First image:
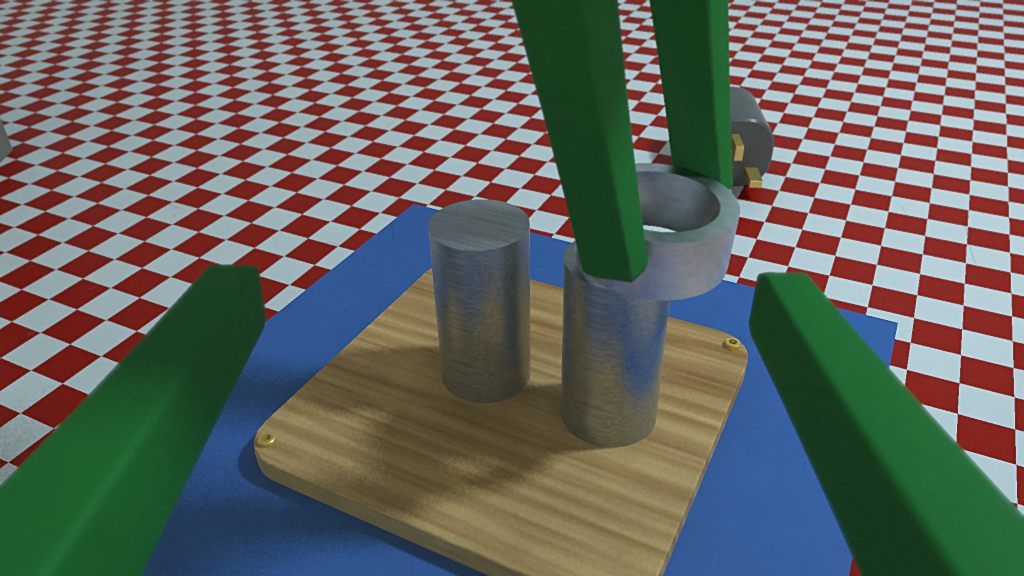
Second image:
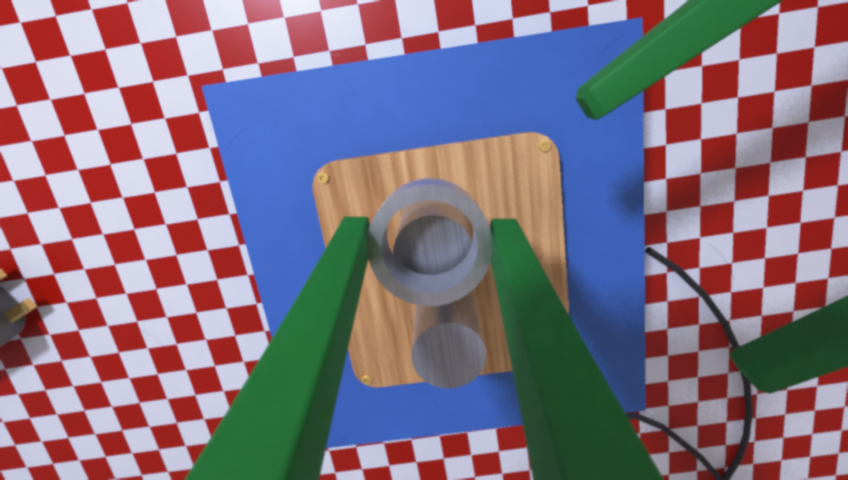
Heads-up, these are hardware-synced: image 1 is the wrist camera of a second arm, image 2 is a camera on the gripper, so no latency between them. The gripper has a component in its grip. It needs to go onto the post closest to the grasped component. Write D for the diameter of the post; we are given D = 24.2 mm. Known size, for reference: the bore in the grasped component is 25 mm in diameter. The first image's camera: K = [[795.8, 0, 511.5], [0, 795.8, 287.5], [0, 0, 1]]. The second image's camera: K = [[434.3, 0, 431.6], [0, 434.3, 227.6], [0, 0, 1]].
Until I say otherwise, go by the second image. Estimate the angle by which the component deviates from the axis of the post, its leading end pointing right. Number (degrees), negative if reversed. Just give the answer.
+0.4
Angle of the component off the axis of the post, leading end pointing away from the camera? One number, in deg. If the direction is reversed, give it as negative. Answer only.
+2.9
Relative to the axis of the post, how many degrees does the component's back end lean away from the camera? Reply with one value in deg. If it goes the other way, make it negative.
-2.9
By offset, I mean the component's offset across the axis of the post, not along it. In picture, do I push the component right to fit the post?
Yes
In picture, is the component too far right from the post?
No
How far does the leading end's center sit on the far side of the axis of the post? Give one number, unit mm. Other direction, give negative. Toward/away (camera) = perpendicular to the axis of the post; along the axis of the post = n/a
-7.0
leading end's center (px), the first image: (650, 255)
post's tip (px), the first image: (618, 258)
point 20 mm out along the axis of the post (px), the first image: (624, 176)
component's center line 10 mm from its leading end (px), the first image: (656, 215)
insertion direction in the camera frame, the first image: [0.02, 0.82, 0.57]
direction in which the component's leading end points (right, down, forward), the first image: [-0.03, 0.81, 0.59]
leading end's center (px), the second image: (430, 234)
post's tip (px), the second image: (433, 254)
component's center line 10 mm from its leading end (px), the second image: (429, 243)
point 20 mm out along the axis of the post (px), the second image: (433, 280)
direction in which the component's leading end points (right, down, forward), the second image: [0.01, -0.23, 0.97]
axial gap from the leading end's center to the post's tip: 2.7 mm
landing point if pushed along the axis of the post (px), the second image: (430, 231)
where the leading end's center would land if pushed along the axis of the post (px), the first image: (649, 266)
